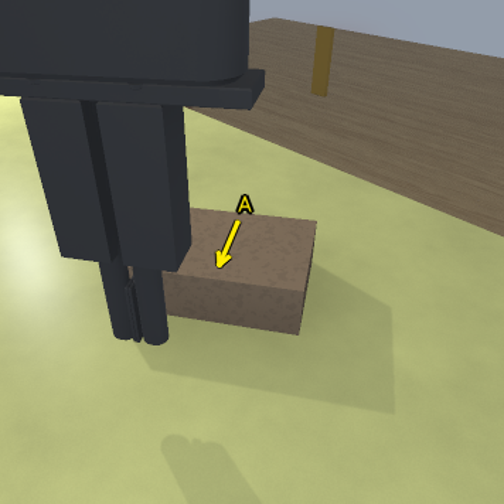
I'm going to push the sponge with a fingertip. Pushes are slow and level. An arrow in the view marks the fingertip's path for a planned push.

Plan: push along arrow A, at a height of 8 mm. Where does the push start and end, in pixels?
From [237, 222] to [219, 265]

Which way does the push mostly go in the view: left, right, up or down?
down

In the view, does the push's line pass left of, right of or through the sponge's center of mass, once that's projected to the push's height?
Through it

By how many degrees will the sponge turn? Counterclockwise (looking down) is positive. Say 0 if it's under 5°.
0
